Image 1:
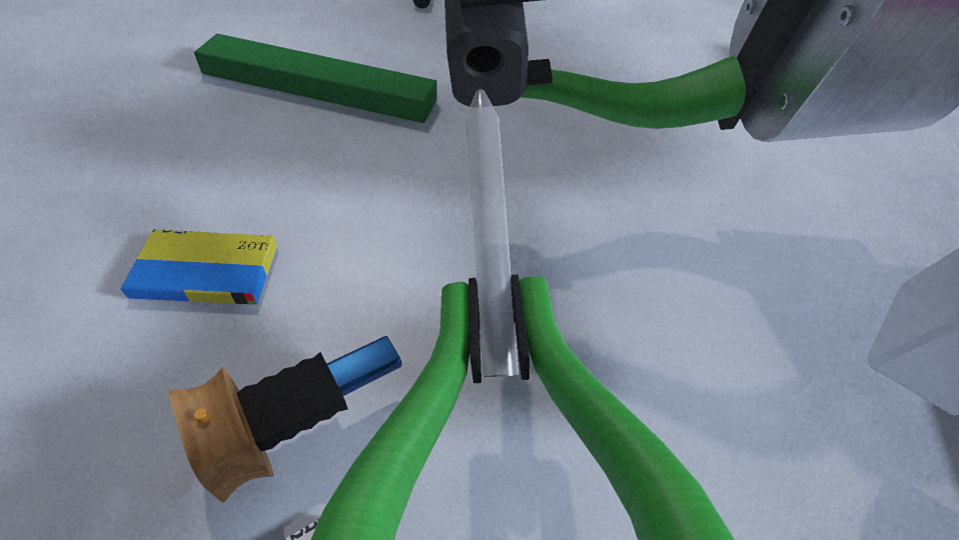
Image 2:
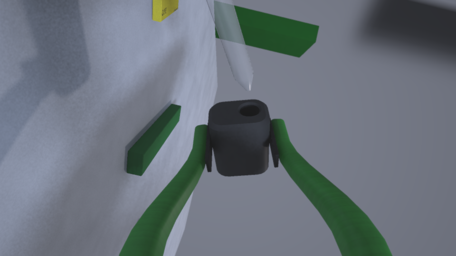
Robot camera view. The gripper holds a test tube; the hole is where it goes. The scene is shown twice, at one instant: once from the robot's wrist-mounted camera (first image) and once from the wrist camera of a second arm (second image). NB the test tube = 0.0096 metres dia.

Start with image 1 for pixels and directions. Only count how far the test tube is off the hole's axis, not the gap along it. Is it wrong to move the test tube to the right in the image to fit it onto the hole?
No

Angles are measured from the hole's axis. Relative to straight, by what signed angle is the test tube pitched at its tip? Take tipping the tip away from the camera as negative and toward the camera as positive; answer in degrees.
+13°

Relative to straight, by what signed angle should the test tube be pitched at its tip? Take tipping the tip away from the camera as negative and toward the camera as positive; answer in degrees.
-13°
